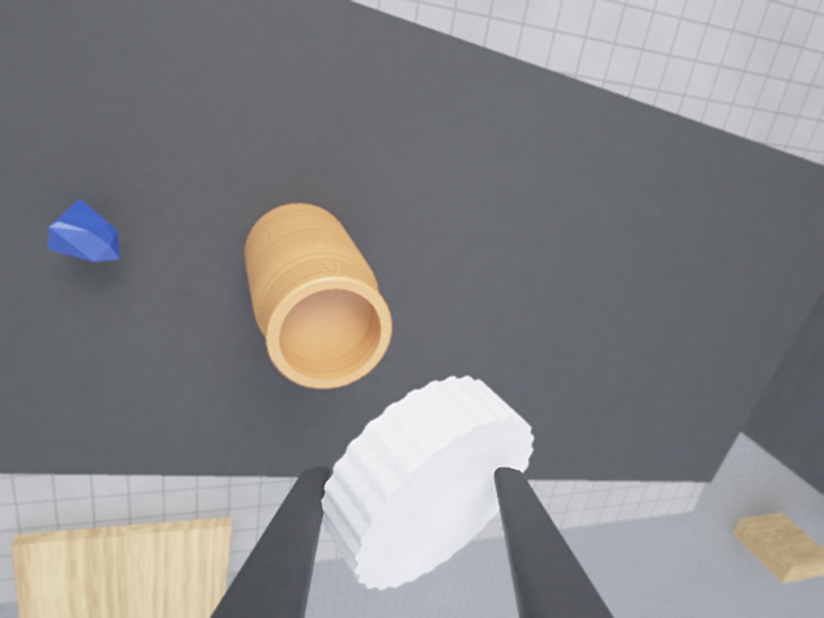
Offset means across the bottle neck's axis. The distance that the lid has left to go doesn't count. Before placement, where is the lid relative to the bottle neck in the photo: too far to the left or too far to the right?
It's too far to the right.

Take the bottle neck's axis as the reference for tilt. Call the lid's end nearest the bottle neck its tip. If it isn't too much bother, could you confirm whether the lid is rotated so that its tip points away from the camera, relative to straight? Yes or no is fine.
No

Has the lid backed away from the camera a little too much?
No

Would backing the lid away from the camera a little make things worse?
No

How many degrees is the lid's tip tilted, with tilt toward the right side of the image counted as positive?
-14°
